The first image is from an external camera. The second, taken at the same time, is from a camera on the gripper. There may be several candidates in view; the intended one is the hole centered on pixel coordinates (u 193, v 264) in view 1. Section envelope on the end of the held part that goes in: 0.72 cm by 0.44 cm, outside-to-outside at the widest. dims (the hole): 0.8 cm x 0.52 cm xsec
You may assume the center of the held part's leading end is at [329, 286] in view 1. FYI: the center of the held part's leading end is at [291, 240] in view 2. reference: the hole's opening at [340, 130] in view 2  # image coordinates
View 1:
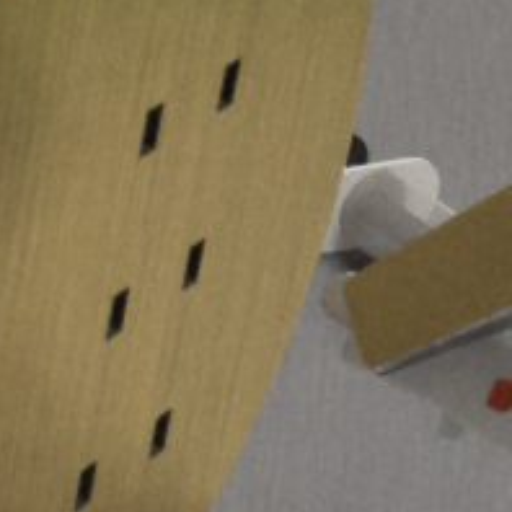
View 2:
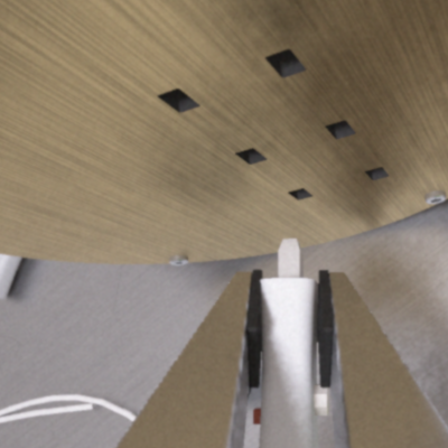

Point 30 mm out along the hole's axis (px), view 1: [365, 332]
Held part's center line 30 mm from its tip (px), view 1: [495, 379]
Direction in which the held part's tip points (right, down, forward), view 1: [-0.66, -0.48, 0.58]
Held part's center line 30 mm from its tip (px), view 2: [290, 391]
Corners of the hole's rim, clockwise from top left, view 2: [324, 126], [345, 119], [356, 133], [336, 139]
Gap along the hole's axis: 27.2 mm
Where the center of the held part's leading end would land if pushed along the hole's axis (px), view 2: [277, 124]
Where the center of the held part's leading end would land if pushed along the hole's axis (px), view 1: [170, 224]
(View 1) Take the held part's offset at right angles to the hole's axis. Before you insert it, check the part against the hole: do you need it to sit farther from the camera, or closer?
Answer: Farther
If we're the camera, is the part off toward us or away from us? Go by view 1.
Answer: toward us
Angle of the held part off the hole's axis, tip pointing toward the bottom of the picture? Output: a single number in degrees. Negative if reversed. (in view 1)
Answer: -7
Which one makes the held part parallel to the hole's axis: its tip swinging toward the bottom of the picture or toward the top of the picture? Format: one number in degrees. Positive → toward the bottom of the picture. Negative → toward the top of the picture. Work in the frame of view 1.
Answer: 7
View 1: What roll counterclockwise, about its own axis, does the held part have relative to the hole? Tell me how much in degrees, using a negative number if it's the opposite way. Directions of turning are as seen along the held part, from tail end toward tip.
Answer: -17
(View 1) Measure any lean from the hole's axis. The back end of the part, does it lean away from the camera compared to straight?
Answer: No
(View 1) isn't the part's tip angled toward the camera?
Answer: no
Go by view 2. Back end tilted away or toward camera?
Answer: away
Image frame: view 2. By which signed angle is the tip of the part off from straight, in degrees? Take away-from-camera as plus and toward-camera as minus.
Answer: -6°
